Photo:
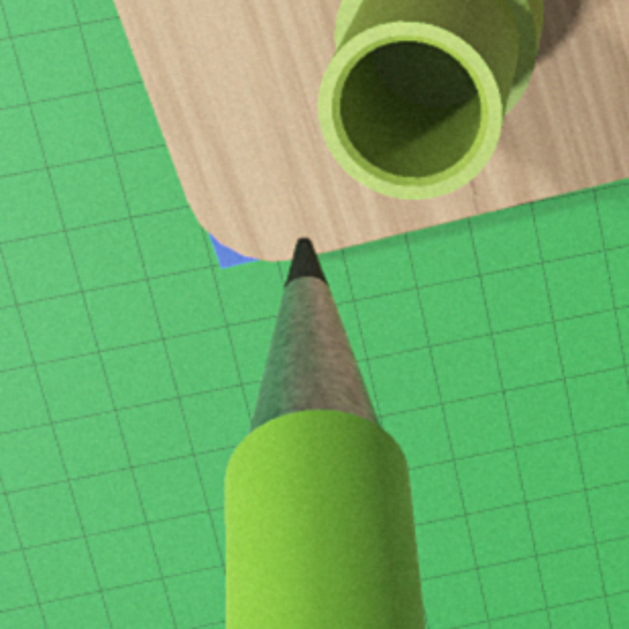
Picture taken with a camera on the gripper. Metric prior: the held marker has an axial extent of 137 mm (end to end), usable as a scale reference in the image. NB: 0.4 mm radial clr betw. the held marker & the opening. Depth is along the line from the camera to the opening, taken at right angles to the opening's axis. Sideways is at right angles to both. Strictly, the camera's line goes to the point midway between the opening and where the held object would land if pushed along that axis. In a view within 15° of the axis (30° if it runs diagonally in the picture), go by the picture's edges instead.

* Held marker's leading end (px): (304, 243)
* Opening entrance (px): (410, 112)
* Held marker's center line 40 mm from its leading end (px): (322, 561)
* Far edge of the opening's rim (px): (384, 174)
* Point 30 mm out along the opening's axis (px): (373, 211)
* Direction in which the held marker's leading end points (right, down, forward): [-0.15, -0.64, 0.76]
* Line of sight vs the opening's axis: 18°
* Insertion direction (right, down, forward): [0.01, -0.42, 0.91]
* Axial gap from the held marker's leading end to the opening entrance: 37.7 mm
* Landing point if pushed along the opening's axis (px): (360, 113)

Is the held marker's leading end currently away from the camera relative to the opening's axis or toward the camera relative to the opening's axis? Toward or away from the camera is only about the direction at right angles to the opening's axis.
Away

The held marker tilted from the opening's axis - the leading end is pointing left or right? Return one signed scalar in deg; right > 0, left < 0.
-15

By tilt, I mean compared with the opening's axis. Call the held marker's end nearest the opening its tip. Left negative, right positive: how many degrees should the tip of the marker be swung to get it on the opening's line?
15°

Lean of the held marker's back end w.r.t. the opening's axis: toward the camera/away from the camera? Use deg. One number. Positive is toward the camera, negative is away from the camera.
-10

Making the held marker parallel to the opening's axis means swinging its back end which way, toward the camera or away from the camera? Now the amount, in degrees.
Toward, 10°
